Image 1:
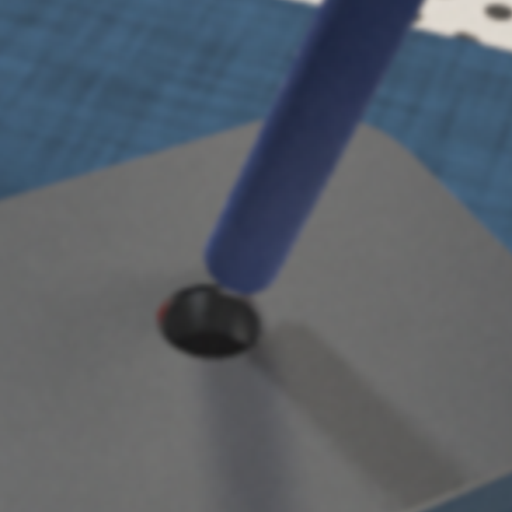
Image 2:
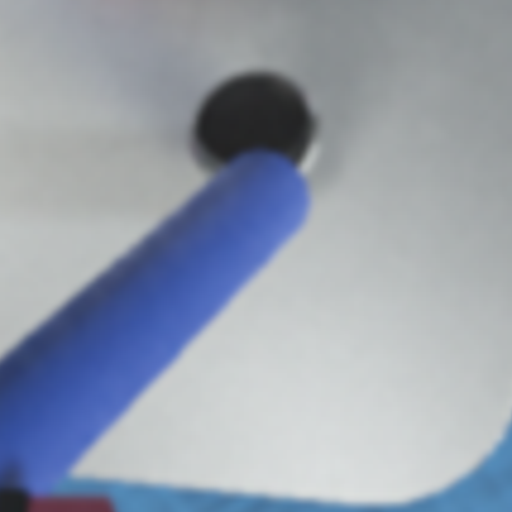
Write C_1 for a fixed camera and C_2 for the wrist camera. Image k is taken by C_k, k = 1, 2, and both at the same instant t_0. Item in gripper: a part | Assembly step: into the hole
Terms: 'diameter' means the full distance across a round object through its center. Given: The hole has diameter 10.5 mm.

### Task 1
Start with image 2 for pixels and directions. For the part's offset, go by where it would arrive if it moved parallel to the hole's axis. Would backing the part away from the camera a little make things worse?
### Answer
Yes

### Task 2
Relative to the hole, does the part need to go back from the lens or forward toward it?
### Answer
Forward toward the lens, 3.6 mm.

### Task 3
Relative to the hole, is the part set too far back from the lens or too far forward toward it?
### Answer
Too far back from the lens, 3.6 mm.

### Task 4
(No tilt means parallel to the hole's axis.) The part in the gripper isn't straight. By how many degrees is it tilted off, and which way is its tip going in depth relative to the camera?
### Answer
9°, tip away from the camera

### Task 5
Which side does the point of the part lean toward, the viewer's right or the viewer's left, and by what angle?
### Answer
The viewer's right, 20°
